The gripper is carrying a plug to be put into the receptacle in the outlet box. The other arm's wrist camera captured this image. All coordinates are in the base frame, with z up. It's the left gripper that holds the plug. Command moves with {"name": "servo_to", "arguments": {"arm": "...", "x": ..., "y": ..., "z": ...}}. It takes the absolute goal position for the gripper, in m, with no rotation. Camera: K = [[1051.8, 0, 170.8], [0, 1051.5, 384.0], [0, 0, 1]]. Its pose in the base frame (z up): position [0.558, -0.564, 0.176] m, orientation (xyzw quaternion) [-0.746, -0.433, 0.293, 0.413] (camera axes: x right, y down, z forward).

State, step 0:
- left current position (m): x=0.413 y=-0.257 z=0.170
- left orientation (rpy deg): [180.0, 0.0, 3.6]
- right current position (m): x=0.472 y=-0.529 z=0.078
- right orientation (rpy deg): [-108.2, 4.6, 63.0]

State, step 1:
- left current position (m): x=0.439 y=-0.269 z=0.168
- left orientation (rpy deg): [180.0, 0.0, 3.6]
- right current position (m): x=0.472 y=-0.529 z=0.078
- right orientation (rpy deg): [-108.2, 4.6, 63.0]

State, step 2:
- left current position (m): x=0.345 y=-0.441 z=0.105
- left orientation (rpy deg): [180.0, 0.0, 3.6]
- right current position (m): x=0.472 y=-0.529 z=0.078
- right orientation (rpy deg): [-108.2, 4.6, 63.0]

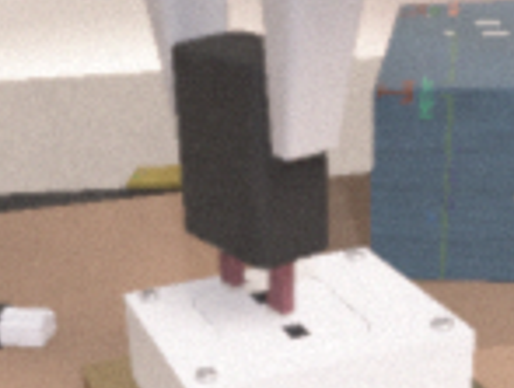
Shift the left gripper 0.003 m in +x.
{"name": "servo_to", "arguments": {"arm": "left", "x": 0.348, "y": -0.441, "z": 0.105}}
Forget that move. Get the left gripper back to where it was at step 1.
{"name": "servo_to", "arguments": {"arm": "left", "x": 0.439, "y": -0.269, "z": 0.168}}
